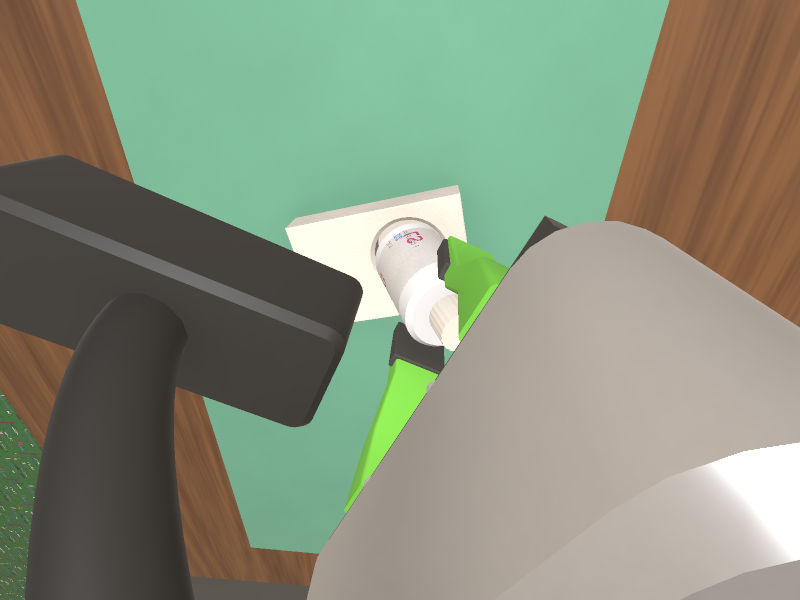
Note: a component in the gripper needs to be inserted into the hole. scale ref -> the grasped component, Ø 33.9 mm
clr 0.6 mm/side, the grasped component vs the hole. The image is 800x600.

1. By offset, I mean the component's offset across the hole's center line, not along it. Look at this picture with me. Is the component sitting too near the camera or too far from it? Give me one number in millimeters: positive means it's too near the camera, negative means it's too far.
+2.3 mm
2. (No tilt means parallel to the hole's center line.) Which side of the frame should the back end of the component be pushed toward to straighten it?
Left
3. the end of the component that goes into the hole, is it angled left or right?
left
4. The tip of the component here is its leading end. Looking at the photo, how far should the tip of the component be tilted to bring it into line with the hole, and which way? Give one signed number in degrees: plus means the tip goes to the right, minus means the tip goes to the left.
21°
